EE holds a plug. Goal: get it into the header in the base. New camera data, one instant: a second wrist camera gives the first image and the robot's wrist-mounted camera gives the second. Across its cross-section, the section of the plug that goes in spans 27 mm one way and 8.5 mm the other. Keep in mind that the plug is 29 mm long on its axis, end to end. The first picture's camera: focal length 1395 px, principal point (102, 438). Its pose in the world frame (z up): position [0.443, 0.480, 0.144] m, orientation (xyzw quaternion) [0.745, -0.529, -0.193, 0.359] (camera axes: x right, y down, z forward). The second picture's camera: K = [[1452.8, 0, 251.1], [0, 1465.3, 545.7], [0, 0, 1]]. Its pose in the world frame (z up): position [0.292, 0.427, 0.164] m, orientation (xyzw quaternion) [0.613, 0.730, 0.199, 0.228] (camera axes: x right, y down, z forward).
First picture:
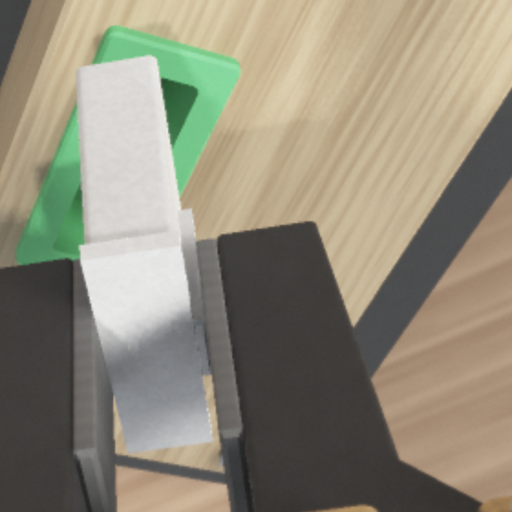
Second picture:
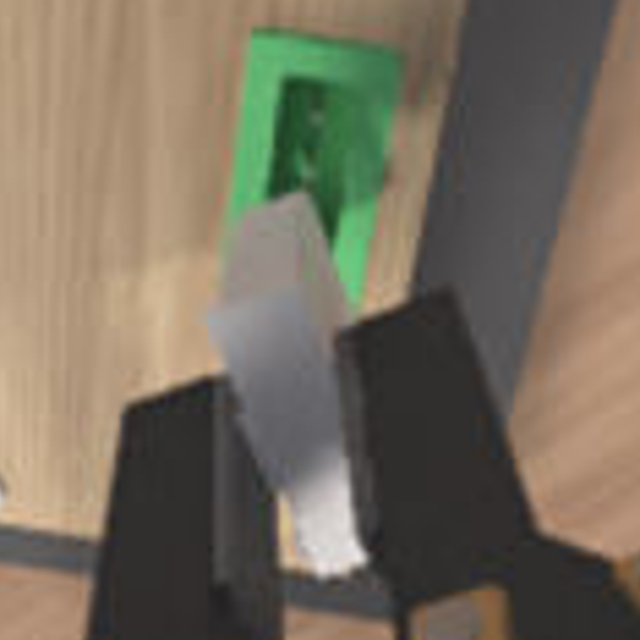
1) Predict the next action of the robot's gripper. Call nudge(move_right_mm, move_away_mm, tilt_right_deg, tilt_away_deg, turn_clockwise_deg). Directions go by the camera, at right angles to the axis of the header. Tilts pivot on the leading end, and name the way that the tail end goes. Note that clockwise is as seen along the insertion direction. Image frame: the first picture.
nudge(-1.5, 9.0, 3, -3, 30)
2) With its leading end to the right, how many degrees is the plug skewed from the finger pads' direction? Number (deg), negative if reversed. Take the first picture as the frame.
0
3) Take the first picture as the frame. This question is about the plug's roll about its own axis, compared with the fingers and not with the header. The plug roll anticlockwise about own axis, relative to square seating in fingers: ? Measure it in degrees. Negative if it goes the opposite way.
0
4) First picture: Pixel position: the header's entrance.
(122, 172)
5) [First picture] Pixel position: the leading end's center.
(133, 160)
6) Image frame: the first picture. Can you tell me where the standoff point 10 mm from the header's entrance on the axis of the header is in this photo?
(131, 225)
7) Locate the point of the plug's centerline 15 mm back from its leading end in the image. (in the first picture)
(142, 255)
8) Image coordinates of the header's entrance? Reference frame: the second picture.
(303, 201)
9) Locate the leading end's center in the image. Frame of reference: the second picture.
(315, 315)
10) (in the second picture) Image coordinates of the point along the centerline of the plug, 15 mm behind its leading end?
(312, 373)
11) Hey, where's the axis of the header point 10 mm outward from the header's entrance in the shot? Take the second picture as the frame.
(298, 237)
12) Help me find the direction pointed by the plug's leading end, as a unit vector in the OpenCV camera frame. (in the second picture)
[0.06, -0.52, 0.86]
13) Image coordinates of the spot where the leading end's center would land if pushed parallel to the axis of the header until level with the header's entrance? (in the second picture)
(319, 276)
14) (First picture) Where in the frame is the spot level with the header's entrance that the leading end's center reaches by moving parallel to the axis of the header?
(124, 108)
